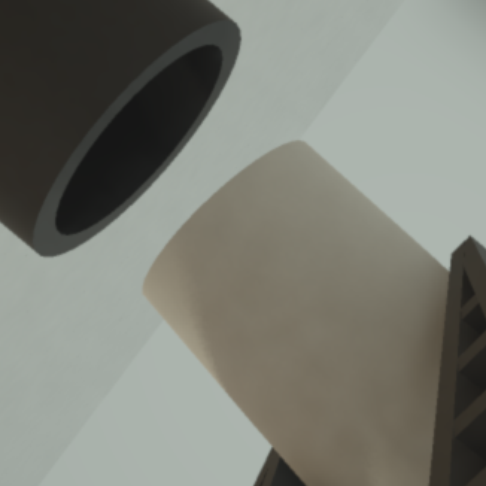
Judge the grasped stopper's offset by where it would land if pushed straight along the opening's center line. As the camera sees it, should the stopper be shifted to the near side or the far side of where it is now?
the far side

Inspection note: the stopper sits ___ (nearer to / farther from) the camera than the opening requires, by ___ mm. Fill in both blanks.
Nearer to, 1.7 mm

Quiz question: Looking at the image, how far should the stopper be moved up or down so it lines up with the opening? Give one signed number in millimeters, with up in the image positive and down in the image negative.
+0.7 mm

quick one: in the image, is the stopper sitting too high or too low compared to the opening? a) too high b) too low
b

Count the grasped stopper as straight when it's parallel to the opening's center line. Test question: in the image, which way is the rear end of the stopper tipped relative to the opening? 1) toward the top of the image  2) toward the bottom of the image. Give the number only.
2

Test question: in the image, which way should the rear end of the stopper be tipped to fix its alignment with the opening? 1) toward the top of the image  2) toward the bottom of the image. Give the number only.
1

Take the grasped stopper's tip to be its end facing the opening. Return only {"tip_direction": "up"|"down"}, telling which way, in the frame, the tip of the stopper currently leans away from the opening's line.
{"tip_direction": "up"}

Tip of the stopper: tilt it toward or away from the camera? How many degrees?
Toward, 4°

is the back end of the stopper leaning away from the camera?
no

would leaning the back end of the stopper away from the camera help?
yes
